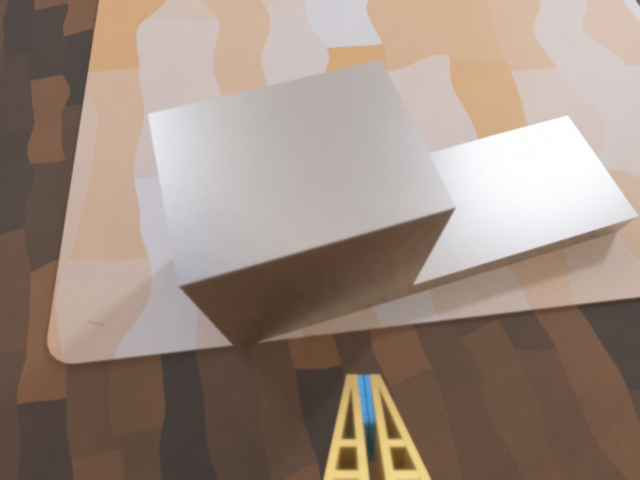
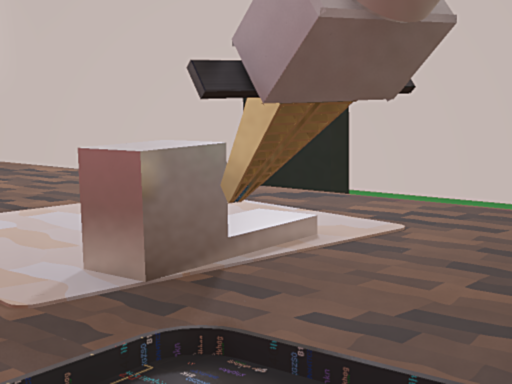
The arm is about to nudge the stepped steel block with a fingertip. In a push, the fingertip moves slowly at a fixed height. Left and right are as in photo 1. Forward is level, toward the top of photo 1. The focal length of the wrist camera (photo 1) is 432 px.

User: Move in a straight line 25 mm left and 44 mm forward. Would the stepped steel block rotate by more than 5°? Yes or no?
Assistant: Yes

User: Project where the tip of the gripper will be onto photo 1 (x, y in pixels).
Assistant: (274, 241)
